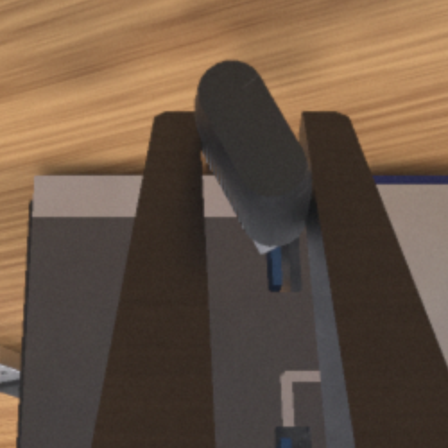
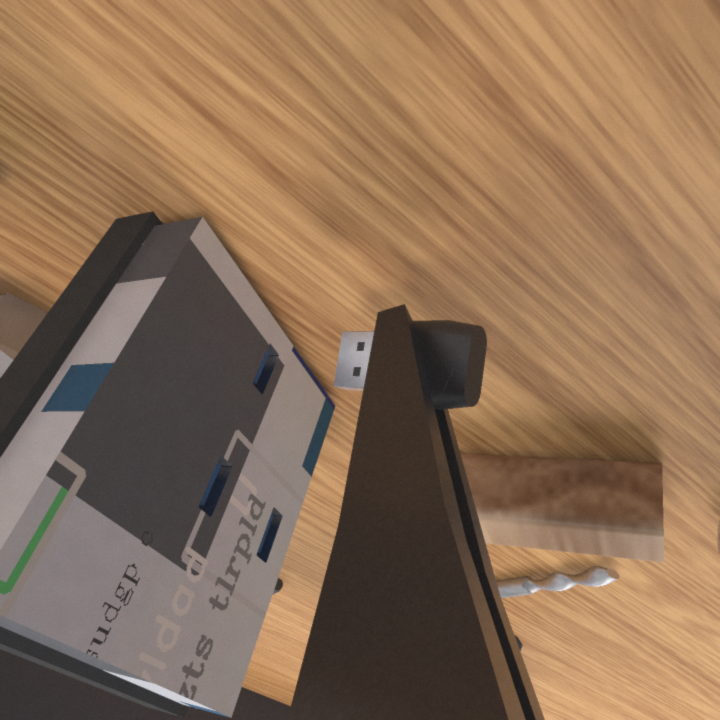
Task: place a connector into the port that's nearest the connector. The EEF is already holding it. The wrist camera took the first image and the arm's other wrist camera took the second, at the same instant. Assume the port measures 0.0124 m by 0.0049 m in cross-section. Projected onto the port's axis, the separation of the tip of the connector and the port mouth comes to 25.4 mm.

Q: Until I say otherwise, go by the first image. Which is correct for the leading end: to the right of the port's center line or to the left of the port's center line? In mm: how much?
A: 5.2 mm left
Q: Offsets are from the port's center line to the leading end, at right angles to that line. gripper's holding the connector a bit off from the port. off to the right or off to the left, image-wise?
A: to the left
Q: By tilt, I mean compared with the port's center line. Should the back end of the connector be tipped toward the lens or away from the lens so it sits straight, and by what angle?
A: Away from the lens, 10.8°
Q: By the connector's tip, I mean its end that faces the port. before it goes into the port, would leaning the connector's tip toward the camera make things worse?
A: no
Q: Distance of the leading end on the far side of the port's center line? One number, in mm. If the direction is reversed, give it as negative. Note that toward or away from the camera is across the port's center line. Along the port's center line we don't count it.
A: -5.4
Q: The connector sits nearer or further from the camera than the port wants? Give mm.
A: Nearer, 5.4 mm.
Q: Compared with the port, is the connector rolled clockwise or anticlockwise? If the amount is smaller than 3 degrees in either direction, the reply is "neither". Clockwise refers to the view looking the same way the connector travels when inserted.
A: Anticlockwise
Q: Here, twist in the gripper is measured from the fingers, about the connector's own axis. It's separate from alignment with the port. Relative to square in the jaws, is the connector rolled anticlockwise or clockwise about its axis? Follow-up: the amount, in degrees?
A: 26.8 degrees anticlockwise
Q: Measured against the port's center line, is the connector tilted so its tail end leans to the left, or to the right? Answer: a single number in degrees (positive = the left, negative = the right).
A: 2.7
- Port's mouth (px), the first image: (282, 251)
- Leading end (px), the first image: (254, 205)
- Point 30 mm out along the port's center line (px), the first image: (308, 160)
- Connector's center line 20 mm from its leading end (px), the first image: (252, 159)
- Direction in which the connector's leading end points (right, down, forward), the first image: [0.09, 0.28, 0.96]
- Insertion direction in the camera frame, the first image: [0.00, 0.44, 0.90]
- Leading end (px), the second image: (343, 360)
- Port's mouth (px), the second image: (266, 368)
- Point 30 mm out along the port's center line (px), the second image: (378, 363)
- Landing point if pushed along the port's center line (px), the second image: (247, 365)
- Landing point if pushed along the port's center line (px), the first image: (239, 276)
